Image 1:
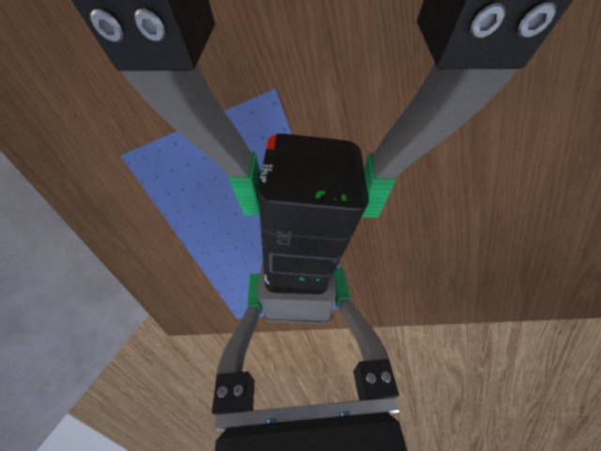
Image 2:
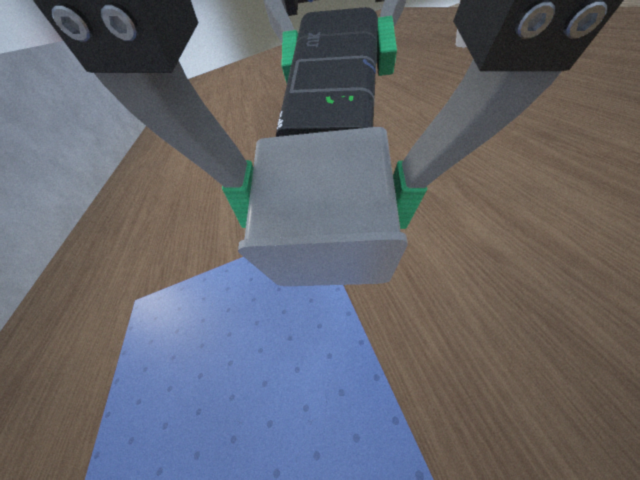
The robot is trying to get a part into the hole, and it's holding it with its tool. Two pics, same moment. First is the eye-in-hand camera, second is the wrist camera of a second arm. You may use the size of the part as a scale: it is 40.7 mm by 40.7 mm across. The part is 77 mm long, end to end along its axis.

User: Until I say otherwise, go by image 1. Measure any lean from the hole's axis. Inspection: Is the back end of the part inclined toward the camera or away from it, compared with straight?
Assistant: The back end is inclined 2° toward the camera.
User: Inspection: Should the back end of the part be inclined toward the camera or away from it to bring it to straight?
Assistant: The back end should be inclined 2° away from the camera.
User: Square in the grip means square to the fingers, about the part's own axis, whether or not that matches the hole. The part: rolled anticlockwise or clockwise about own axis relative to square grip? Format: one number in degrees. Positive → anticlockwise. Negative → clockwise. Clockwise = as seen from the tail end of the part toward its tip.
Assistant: 0
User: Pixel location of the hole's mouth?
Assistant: [297, 264]
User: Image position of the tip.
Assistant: [297, 258]
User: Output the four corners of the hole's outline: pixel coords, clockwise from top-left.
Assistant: [270, 238], [327, 239], [329, 294], [263, 292]
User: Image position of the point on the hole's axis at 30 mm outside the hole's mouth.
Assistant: [296, 239]
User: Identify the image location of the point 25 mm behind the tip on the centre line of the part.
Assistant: [301, 237]
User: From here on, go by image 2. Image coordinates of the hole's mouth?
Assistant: [325, 174]
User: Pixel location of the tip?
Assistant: [326, 160]
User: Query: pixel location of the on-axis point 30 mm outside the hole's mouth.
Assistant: [325, 125]
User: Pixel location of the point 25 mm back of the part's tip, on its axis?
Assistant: [331, 120]
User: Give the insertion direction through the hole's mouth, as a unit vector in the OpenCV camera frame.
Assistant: [0.00, 0.92, -0.40]
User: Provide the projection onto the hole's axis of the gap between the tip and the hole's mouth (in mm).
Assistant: 8.0
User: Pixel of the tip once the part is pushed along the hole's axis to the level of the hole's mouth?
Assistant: [326, 175]
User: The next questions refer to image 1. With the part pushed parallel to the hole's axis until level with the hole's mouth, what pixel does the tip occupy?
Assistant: [298, 264]
